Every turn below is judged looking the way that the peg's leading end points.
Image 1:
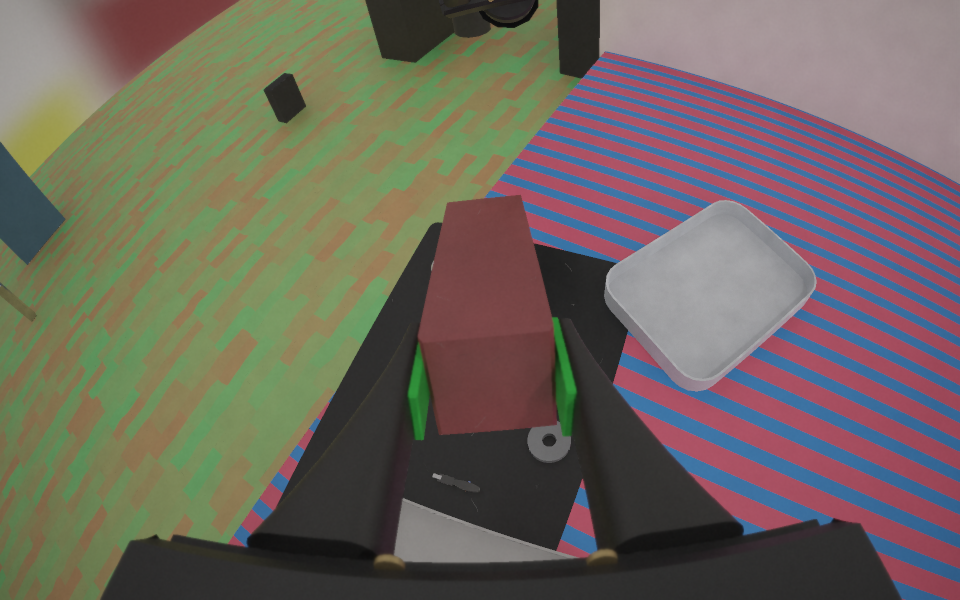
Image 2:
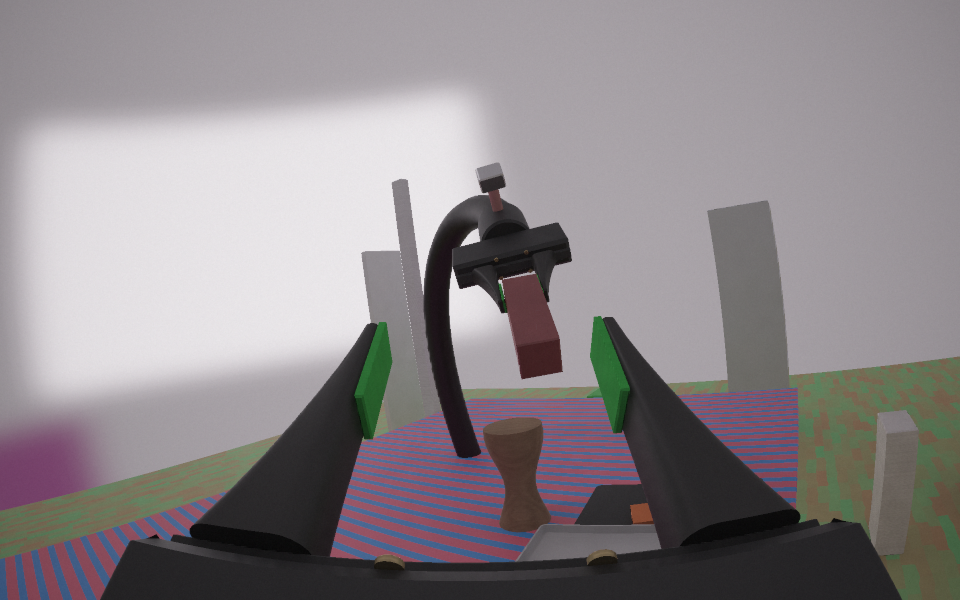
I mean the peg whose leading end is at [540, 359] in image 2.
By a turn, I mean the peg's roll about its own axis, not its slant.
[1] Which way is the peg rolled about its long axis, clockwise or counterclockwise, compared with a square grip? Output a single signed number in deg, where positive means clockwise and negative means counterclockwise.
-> -4
